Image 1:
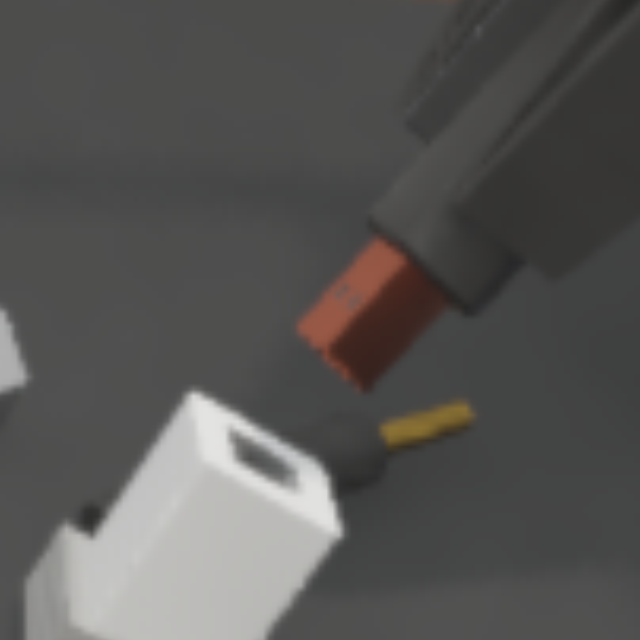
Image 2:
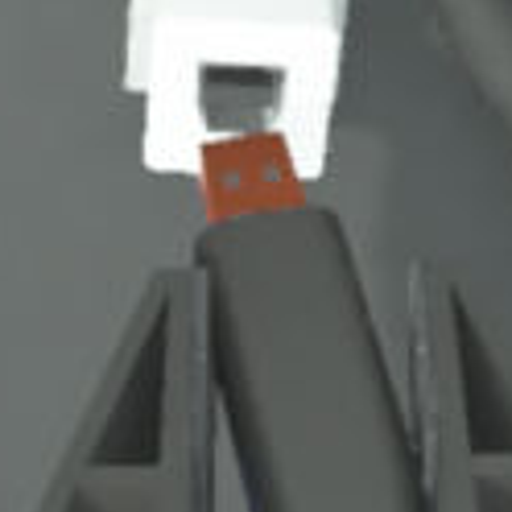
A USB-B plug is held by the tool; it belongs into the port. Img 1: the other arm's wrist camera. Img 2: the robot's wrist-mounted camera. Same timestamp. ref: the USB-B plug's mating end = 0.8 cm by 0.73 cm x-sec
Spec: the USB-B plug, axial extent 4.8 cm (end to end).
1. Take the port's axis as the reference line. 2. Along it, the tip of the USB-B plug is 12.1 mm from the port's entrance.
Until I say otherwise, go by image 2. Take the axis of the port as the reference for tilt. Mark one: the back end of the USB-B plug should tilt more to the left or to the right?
left
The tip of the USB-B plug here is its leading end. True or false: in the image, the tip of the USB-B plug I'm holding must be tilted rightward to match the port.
True
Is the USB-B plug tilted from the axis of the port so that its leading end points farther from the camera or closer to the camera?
closer
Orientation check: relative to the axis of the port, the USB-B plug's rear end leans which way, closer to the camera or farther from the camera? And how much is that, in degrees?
farther, 13°
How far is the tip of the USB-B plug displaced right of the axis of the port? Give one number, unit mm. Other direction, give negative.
0.1
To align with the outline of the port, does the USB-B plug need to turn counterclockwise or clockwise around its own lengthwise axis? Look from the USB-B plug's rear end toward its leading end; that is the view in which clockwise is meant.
clockwise
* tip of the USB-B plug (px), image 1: (331, 364)
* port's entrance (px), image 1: (264, 462)
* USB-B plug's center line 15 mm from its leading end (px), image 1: (438, 247)
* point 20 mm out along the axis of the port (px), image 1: (379, 297)
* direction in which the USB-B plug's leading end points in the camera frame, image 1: [-0.67, 0.71, 0.21]
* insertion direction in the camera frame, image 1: [-0.52, 0.72, 0.46]
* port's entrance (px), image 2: (239, 99)
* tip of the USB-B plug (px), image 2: (240, 162)
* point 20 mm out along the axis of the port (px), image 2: (240, 209)
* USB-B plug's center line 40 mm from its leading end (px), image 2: (338, 510)
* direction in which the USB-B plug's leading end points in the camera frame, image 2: [-0.19, -0.68, 0.71]
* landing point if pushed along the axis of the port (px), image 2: (240, 99)
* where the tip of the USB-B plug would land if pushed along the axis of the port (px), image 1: (263, 461)
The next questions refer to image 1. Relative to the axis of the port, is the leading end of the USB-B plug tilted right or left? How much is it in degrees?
left, 8°
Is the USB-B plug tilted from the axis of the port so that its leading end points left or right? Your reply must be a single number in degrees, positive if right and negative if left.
-8
